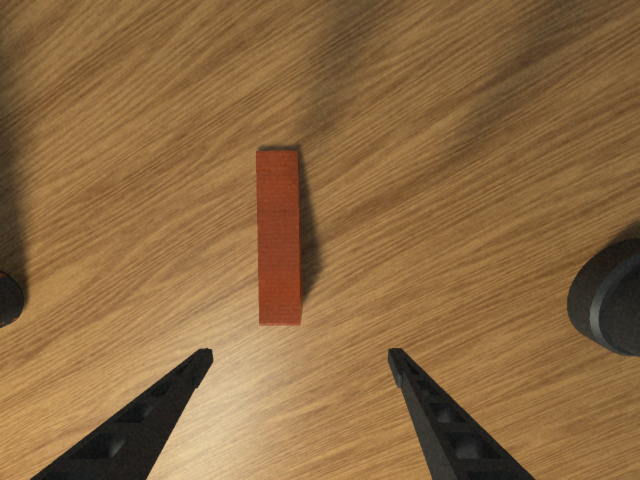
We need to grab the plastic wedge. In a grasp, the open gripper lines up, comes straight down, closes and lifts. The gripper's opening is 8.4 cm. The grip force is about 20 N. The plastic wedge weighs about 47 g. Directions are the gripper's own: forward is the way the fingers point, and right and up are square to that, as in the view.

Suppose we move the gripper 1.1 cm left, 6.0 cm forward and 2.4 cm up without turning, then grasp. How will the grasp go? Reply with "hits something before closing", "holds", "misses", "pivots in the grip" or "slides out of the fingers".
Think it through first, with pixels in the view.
Open fingertips: [230, 265] and [350, 264]
Their height above the table: 1.7 cm
Way in: clear.
The fingers overlap it by 0.3 cm from their tips.
Width at the pads: 2.8 cm
Once gripped, the pads press on it head-on.
Weight: about 47 g
Center of mass: [280, 258], 0.3 cm horizontally from the middle of where it's gripped
The pads can hold that.
Answer: holds
